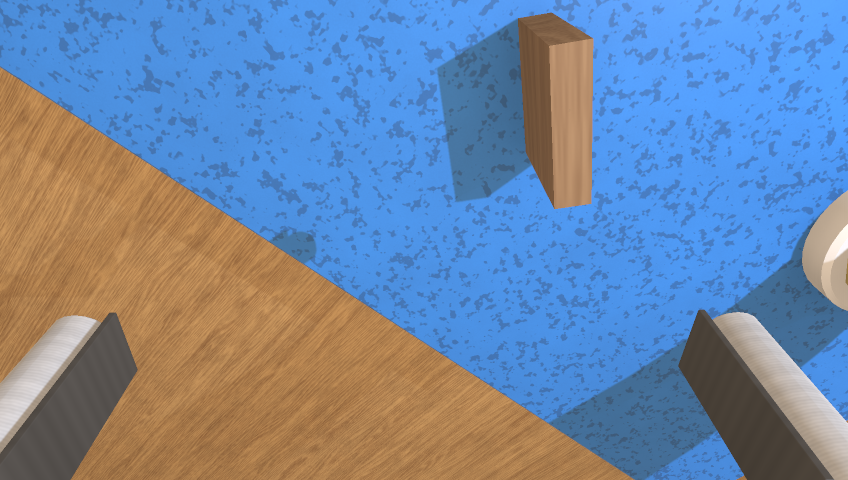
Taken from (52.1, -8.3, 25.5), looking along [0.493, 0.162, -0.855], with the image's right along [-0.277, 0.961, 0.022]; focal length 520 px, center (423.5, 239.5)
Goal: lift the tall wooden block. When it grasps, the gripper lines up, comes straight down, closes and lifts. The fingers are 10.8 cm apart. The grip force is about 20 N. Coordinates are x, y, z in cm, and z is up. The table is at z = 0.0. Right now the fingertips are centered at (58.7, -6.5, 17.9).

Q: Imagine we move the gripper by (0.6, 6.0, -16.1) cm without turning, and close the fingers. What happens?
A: It's held firmly, and lifts cleanly.

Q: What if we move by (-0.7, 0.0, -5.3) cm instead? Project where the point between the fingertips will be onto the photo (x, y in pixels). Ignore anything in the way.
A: (418, 187)

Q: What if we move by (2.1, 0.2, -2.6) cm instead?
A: (397, 332)
